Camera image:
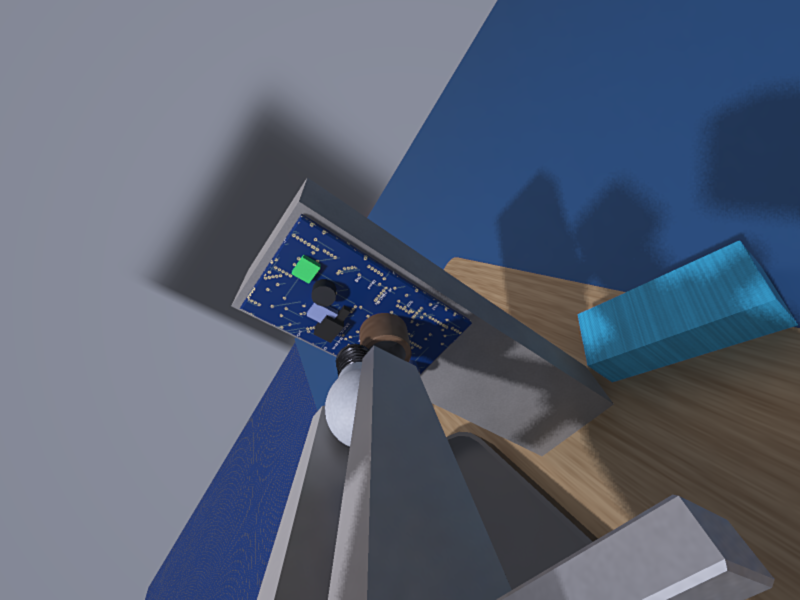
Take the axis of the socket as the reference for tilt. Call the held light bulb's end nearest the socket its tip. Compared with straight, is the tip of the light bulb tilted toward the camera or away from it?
The tip is tilted 11° away from the camera.
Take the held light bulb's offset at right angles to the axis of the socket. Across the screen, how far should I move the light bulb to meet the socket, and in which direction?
10.5 mm to the right
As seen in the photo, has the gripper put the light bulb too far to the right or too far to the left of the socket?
It has put it too far to the left.
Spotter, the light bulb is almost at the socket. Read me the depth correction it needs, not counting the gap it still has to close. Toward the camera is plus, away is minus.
-3.0 mm
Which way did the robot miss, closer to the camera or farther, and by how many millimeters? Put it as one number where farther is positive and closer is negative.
-3.0 mm
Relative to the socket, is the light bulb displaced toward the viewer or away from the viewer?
Toward the viewer
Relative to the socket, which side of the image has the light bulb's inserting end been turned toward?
Left
